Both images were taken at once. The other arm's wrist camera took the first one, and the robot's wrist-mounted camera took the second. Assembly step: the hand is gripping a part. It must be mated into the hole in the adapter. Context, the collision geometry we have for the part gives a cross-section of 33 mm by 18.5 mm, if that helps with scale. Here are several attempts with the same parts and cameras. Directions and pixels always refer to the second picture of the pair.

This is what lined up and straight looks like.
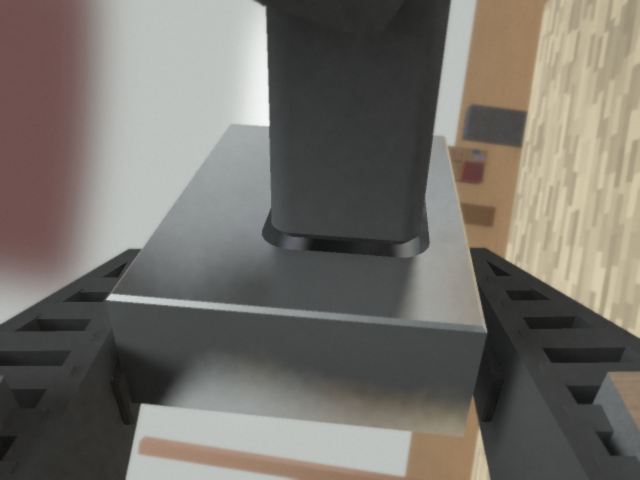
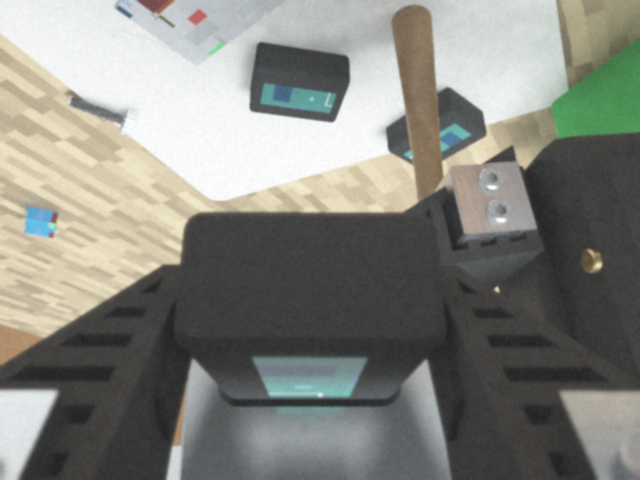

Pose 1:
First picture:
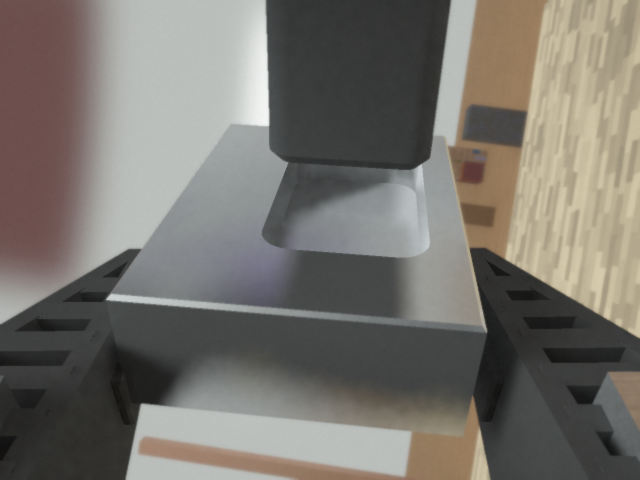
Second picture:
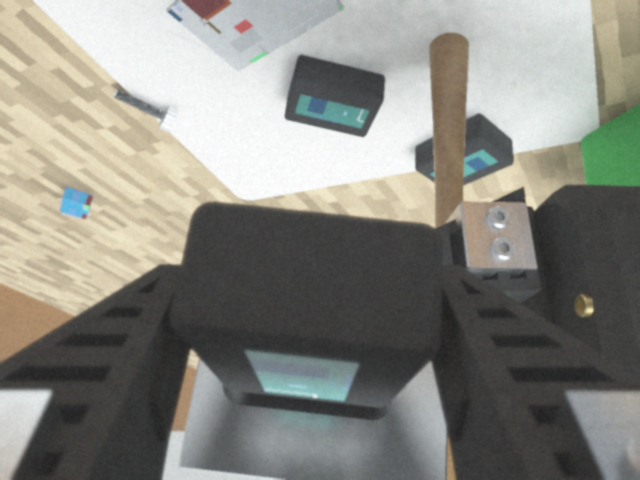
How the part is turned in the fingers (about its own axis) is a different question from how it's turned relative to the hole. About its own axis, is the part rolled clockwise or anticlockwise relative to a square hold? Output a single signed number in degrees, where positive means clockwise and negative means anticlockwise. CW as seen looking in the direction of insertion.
+6.4

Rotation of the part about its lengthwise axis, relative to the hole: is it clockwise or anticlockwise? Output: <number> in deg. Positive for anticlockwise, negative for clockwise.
0.0

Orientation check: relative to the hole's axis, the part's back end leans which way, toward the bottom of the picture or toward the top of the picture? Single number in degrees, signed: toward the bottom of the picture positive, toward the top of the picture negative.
-0.1

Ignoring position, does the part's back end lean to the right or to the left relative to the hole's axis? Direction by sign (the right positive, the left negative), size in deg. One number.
-0.1

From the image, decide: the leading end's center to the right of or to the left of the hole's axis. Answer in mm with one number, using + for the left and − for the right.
0.0

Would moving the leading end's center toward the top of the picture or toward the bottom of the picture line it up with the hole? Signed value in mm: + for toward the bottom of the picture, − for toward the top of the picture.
0.0
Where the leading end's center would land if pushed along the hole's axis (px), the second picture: (310, 361)

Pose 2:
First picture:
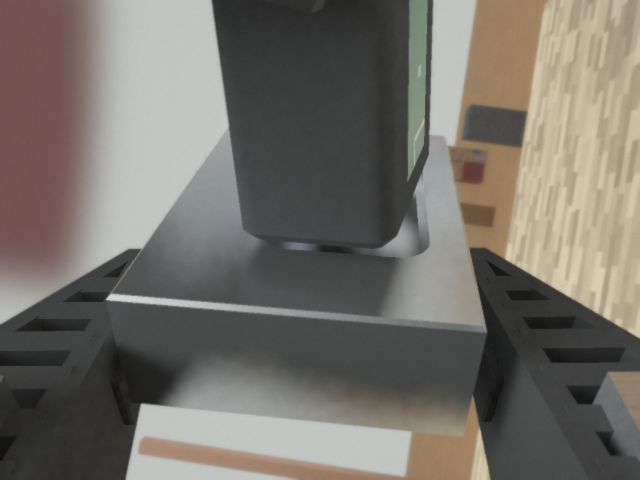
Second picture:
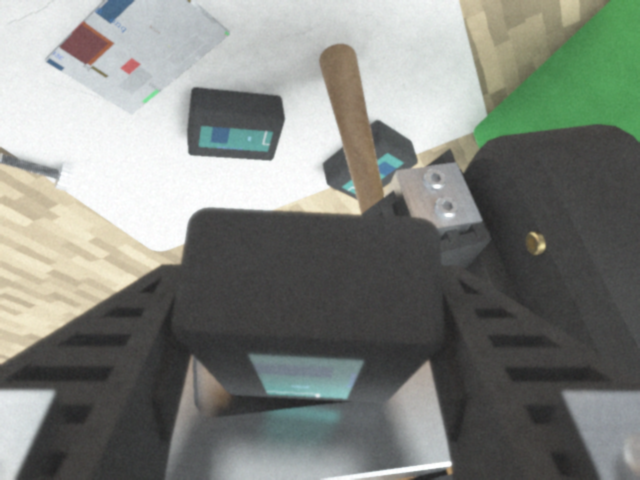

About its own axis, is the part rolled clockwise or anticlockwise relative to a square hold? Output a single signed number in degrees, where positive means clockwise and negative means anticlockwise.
+3.0

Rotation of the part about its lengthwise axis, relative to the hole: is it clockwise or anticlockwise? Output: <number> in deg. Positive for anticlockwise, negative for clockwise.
-10.2

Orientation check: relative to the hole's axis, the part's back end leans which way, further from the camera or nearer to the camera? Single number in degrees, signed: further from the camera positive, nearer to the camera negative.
-5.9

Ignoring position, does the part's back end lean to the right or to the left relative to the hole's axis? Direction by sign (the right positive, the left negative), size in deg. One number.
-2.6

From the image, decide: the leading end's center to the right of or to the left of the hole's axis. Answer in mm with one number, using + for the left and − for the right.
-5.2

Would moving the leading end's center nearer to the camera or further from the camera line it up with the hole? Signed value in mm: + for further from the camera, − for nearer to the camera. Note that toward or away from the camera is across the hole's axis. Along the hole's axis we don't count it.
-0.9
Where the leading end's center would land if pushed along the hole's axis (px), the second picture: (309, 354)
